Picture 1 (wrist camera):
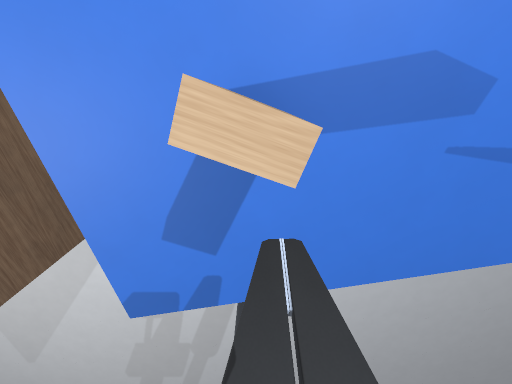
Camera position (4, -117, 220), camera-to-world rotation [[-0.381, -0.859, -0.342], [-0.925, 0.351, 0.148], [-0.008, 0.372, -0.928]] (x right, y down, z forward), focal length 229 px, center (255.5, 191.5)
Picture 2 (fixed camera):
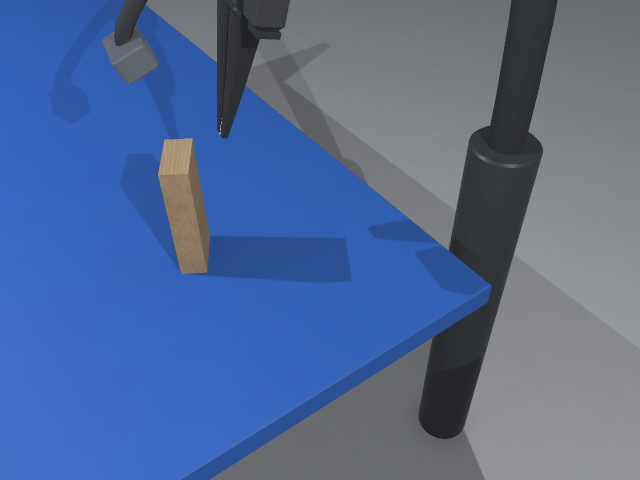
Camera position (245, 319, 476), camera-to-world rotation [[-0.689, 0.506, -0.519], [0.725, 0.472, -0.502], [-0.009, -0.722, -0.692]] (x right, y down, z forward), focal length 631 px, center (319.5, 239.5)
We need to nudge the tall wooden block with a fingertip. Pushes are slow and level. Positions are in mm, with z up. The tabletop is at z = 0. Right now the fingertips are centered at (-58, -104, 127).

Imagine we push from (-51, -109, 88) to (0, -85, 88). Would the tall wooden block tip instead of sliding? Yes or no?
Yes
